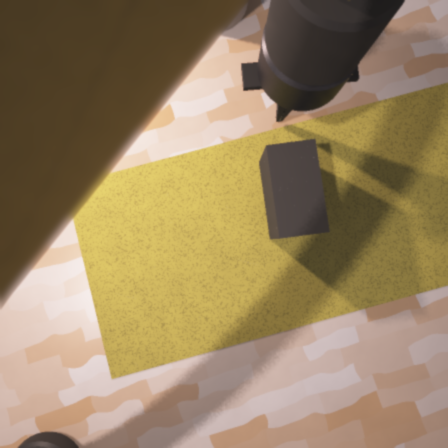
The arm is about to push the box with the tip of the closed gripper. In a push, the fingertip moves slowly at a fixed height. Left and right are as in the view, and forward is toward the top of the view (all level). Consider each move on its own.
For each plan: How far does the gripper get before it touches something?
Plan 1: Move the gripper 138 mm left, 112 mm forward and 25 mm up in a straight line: All the way
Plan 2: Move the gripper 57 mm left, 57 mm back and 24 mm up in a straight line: All the way
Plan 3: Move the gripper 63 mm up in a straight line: All the way
